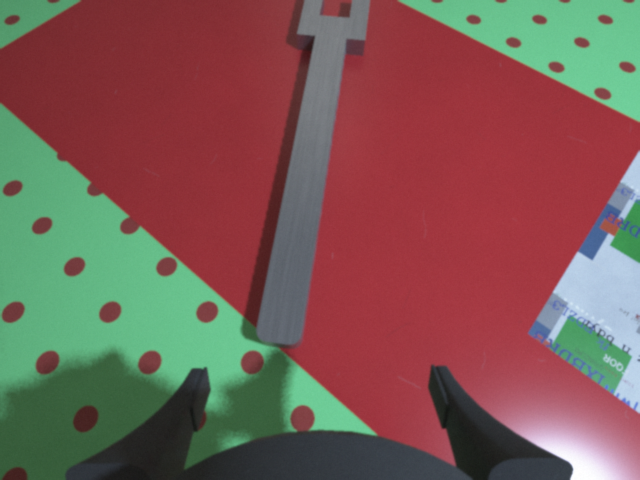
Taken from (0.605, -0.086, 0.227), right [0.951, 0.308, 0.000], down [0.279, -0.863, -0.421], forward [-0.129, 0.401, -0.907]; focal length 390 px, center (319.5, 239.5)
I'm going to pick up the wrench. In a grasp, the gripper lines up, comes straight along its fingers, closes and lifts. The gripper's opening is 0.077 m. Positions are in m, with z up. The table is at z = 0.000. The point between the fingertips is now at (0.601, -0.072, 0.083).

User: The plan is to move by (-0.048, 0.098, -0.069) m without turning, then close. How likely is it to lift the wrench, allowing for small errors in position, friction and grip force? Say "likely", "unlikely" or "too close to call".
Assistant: too close to call
